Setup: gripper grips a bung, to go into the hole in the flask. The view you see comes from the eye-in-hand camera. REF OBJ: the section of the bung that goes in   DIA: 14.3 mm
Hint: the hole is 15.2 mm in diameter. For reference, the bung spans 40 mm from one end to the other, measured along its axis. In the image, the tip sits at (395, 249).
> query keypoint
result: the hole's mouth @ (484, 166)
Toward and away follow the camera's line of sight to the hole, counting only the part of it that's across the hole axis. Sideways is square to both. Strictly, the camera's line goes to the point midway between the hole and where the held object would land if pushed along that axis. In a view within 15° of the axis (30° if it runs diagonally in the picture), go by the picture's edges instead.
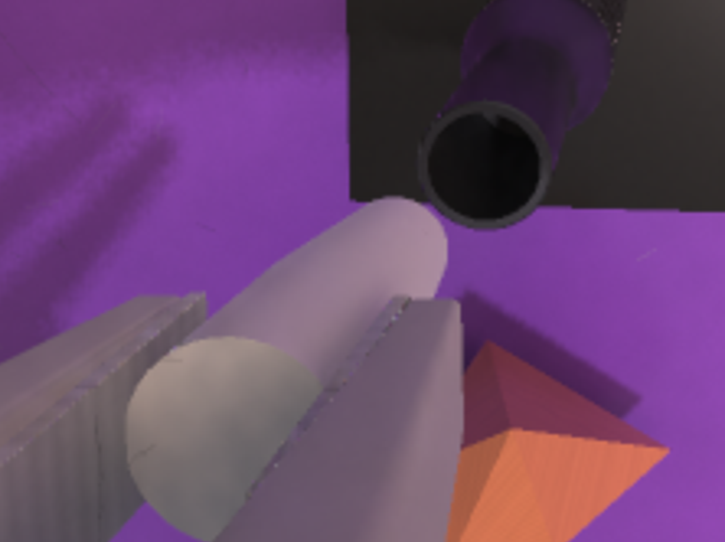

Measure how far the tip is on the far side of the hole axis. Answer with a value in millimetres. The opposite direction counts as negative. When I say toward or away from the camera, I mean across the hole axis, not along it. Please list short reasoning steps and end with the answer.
Tip at (395, 249), hole at (484, 166)
Gap along the axis ≈ 38.9 mm
Pushed straight in, it lands at (462, 138)
Its miss has a component of 15.0 px toward the camera
Scale that way ≈ 7.14 px/mm
Offset = 15.0 / 7.14 = 2.1 mm
Answer: -2.1
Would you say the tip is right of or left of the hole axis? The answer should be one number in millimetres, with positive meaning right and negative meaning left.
-4.4
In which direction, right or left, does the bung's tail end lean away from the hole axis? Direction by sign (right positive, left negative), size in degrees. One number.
-4
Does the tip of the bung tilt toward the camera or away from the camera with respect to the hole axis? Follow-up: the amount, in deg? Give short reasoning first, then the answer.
Tip at (395, 249)
30 mm back along its center line: (288, 378)
If it were straight, that would be at (305, 398)
The difference has a component of 9.7 px toward the camera
At about 12.04 px/mm, that's 9.7 / 12.04 = 0.8 mm
Its tail end leans asin(0.8 / 30) = 2° that way, so its tip points away from the camera
Answer: Away, 2°
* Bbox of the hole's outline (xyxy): [428, 112, 540, 220]
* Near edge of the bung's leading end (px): (419, 204)
